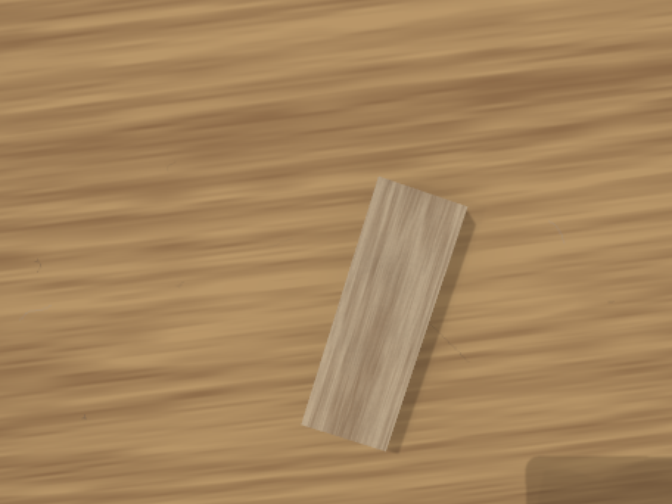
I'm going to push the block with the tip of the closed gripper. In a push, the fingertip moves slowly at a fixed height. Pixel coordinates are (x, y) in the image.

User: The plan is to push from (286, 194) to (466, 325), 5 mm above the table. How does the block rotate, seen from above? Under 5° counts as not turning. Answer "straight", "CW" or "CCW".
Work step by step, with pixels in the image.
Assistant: In the image, it goes mostly right.
The center of mass is at (384, 315).
The push's line passes above the center of mass.
Pushing right, above the center of mass, turns it clockwise.
Answer: CW
